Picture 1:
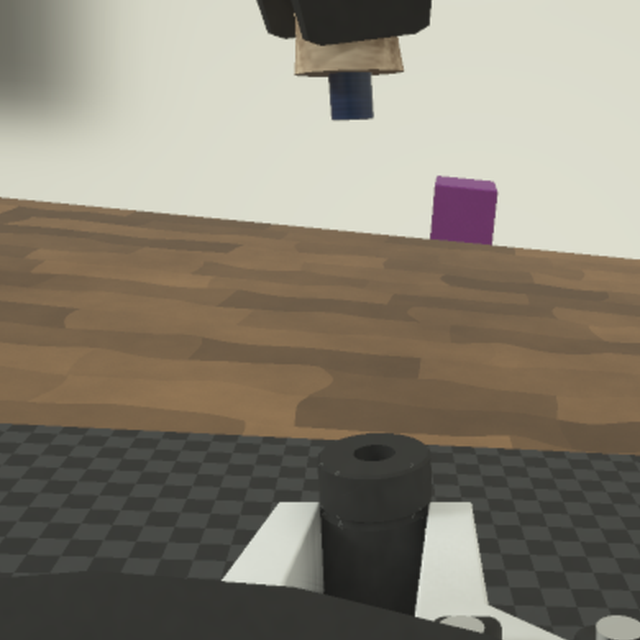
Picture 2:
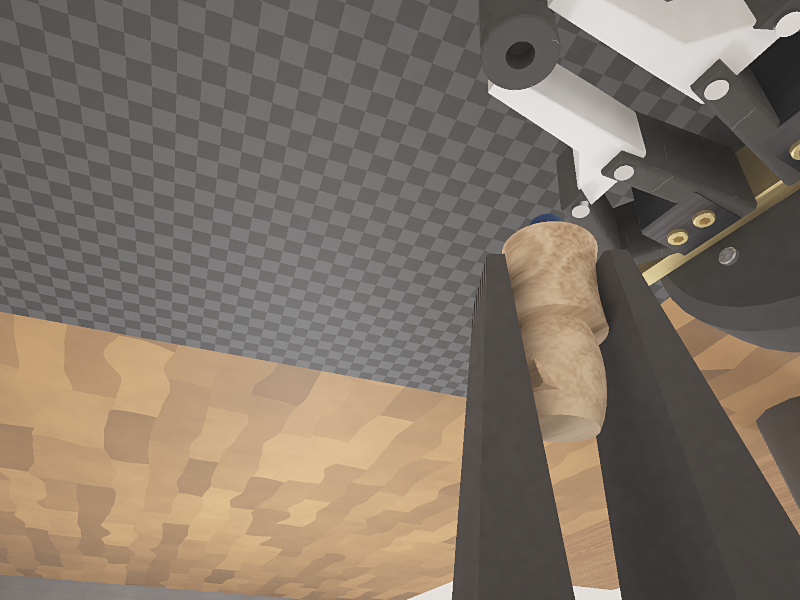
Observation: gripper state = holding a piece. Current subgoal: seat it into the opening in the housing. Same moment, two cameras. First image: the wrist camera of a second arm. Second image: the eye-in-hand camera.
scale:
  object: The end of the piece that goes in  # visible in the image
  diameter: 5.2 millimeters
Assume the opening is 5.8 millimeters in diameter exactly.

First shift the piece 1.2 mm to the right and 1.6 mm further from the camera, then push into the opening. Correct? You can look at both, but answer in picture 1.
Not yet. Swing the piece's back end 2.3° nearer to the camera, pivoting on its tip. Then make that move, and slide it straight in.
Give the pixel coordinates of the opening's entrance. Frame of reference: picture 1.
x=374, y=452
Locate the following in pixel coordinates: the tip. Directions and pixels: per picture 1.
x=352, y=119
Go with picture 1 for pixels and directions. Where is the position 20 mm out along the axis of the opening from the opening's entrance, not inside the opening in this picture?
x=369, y=311
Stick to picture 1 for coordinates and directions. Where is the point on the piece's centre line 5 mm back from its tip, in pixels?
x=349, y=77
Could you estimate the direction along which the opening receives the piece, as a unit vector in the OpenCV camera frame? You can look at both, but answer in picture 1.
[0.00, 0.97, 0.26]
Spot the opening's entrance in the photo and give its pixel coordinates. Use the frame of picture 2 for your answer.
x=520, y=55
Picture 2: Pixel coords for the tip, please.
x=546, y=225
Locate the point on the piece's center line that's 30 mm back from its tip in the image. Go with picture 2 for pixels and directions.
x=559, y=413
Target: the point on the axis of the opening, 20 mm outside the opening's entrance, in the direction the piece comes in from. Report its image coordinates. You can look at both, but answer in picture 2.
x=528, y=116
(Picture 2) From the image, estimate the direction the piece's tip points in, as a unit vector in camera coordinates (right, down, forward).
[0.11, -0.82, 0.56]
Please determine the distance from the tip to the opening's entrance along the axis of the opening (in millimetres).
44.7 mm
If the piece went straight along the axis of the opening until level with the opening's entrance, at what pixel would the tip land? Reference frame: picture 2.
x=524, y=63
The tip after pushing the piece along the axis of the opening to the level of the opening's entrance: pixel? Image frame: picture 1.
x=365, y=457
